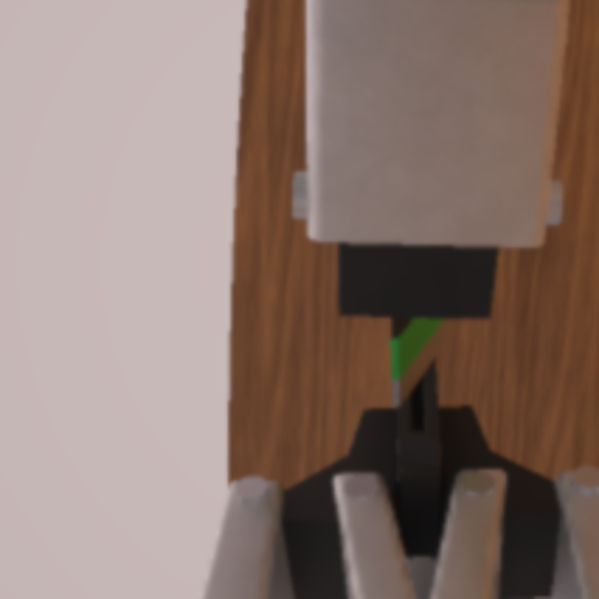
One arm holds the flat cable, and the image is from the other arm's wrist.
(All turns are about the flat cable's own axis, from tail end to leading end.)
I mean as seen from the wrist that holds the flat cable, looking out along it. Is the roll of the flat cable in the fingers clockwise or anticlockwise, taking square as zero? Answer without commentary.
Clockwise
